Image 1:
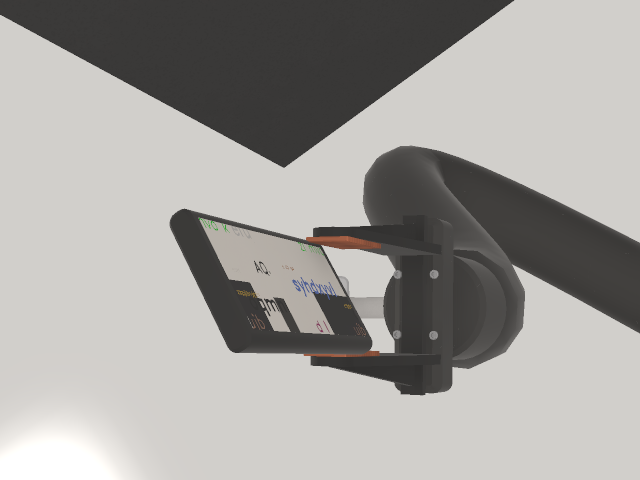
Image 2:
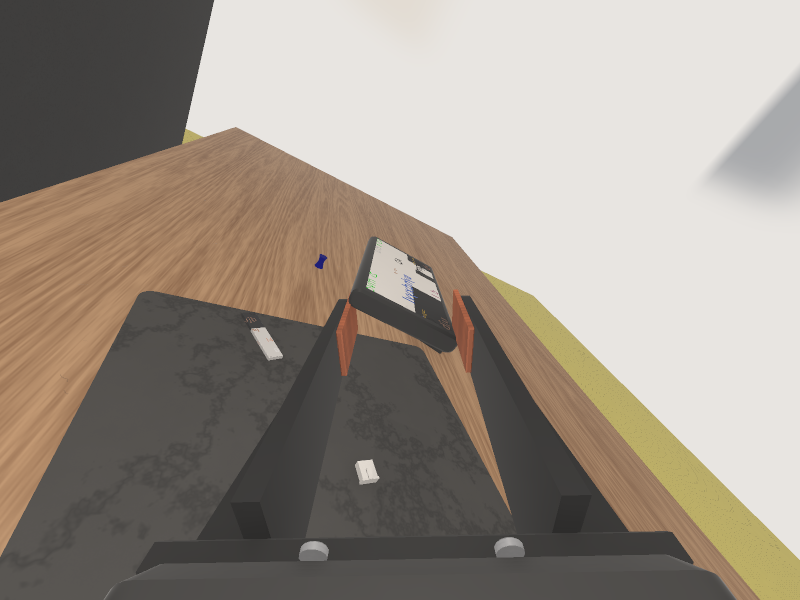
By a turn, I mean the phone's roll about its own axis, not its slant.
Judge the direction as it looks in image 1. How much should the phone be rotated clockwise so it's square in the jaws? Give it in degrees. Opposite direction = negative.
31

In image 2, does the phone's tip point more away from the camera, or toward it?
Away
